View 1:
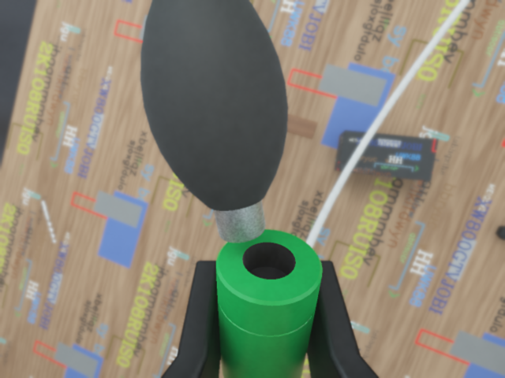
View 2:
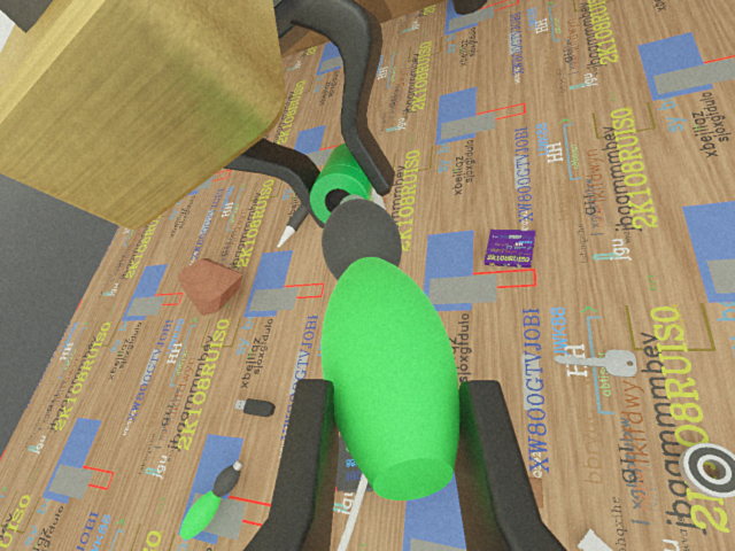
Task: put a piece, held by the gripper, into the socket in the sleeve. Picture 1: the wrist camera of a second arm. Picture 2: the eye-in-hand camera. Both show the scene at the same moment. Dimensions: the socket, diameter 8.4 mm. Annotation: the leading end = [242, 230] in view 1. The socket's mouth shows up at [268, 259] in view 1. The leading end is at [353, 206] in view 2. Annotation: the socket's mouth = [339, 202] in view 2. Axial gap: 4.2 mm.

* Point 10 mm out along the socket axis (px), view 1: [272, 205]
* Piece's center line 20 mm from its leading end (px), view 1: [216, 97]
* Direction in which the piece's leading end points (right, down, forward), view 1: [0.16, 0.92, 0.35]
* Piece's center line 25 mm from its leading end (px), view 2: [364, 258]
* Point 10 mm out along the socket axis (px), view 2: [333, 219]
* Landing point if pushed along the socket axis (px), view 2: [355, 200]
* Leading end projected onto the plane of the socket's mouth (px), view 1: [242, 251]
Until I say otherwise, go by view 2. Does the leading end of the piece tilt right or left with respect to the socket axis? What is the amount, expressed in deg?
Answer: 12° left
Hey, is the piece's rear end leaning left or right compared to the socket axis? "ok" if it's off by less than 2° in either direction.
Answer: Right
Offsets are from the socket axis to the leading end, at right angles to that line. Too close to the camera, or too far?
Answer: Too close.
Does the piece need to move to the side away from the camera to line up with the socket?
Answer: Yes
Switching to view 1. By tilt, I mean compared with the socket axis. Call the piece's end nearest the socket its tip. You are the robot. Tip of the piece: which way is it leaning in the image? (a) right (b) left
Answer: a
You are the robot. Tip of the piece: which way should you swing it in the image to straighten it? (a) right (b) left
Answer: b
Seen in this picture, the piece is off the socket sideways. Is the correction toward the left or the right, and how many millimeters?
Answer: Toward the right, 4 mm
